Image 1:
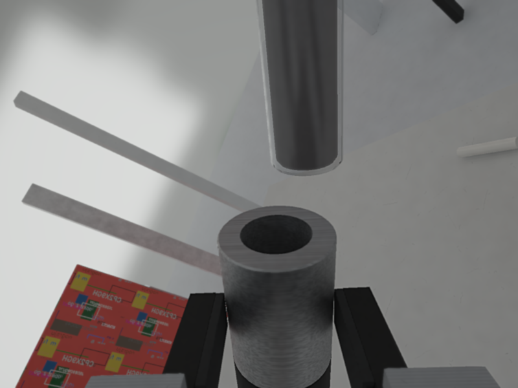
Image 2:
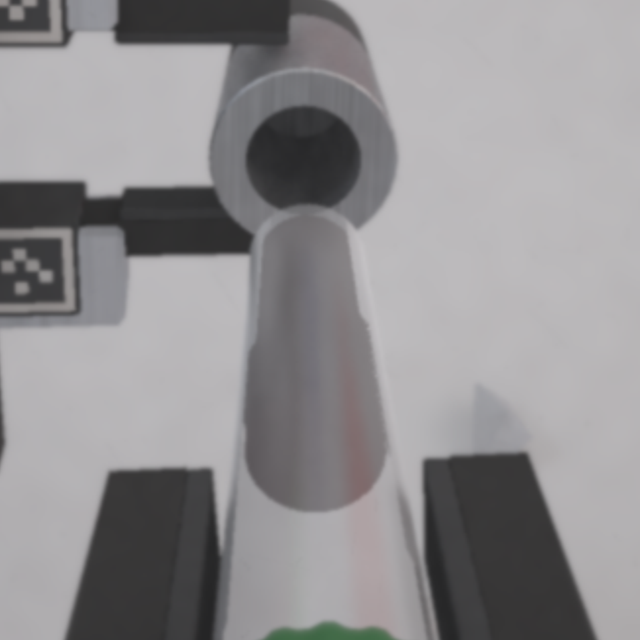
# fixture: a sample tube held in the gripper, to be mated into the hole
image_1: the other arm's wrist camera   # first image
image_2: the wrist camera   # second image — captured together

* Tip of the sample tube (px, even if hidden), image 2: (306, 255)
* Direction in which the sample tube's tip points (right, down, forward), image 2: [0.00, -0.30, 0.95]
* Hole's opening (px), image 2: (303, 161)
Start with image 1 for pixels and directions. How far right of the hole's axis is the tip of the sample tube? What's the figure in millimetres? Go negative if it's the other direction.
+7.5
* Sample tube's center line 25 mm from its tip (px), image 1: (301, 38)
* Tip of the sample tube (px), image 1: (306, 163)
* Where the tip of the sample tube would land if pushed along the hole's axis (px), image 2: (304, 207)
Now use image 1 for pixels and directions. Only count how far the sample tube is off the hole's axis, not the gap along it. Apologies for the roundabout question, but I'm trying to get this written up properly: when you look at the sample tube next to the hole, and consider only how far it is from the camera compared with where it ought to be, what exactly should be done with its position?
Move it closer to the camera
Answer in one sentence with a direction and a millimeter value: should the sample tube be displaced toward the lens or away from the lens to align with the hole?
It should be displaced 0.8 mm toward the lens.
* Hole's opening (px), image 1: (276, 232)
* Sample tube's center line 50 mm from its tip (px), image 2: (316, 470)
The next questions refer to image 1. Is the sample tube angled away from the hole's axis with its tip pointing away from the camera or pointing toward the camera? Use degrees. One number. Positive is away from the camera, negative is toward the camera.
0
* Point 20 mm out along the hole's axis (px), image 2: (306, 212)
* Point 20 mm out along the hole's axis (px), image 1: (272, 154)
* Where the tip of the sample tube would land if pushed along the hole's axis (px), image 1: (306, 230)
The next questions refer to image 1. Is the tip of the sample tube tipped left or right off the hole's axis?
Right
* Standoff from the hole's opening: 17.4 mm
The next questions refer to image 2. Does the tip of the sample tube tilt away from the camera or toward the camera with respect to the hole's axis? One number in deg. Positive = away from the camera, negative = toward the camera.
+2
